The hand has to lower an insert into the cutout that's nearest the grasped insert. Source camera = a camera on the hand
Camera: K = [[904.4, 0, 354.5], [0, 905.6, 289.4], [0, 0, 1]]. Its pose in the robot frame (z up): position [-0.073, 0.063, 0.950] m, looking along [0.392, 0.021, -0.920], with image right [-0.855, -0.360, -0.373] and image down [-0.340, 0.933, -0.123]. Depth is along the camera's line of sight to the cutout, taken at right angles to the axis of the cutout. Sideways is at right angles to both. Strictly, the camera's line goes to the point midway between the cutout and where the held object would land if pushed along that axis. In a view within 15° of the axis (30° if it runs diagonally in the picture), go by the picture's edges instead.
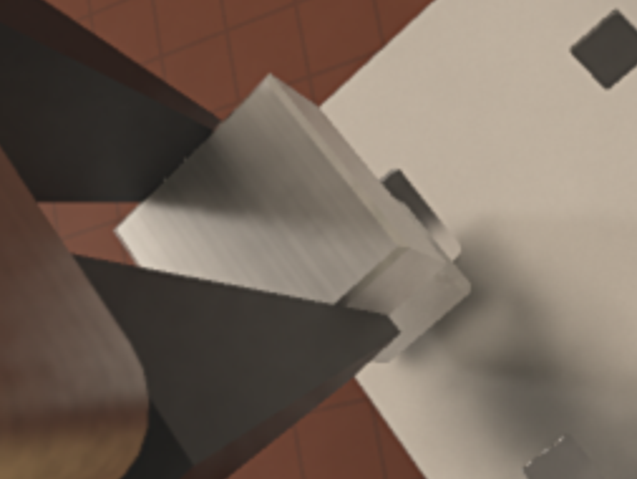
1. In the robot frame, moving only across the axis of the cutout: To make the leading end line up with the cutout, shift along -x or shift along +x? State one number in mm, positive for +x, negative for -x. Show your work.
Move down in the image ≈ -6.7 mm, along [0.05, 1.00, 0.00]
Move farther from the camera ≈ 8.0 mm, along [1.00, -0.05, 0.00]
x: -6.7 × 0.05 + 8.0 × 1.0 = 7.7 mm
=> 7.7

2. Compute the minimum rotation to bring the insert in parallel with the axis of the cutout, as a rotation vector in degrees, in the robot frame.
[1, 1, 0]

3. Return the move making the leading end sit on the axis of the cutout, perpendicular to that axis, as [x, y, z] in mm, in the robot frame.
[7.6, -7.1, 0.0]

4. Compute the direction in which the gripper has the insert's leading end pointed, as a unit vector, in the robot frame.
[0.01, -0.02, -1.00]

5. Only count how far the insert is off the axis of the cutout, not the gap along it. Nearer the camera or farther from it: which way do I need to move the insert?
Farther from it.

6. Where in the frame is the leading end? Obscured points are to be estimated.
(394, 283)

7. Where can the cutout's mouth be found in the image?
(385, 244)

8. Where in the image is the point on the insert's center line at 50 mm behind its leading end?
(287, 249)

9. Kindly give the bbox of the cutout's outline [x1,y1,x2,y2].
[312, 164, 464, 325]

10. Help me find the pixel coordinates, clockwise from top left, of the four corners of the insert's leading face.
(326, 278), (402, 208), (467, 288), (387, 358)

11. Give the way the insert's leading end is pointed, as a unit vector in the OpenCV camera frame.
[0.37, 0.10, 0.92]

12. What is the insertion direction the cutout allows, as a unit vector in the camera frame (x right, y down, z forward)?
[0.37, 0.12, 0.92]

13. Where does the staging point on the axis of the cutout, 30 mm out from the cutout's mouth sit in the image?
(330, 216)

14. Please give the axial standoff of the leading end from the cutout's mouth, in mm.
6.4 mm

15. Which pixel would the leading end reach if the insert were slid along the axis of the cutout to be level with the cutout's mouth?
(404, 287)

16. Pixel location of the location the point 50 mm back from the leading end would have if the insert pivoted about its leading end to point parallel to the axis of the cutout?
(287, 241)
